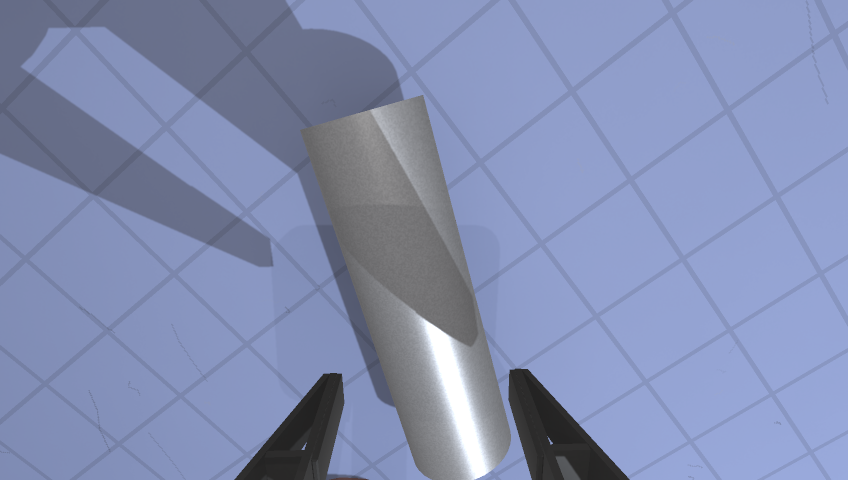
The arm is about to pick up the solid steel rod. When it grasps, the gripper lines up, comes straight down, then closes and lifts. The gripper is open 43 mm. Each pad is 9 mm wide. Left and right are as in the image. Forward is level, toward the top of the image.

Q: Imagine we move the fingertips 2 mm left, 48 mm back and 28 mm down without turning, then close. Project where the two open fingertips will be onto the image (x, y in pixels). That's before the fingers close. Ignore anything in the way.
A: [356, 455] and [478, 452]

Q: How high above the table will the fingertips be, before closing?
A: 15 mm

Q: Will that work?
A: No.

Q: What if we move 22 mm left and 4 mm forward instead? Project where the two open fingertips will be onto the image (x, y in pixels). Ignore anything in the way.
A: [257, 375] and [424, 371]

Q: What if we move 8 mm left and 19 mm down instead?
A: [325, 349] and [468, 345]

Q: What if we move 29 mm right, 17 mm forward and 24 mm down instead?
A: [449, 291] and [593, 288]
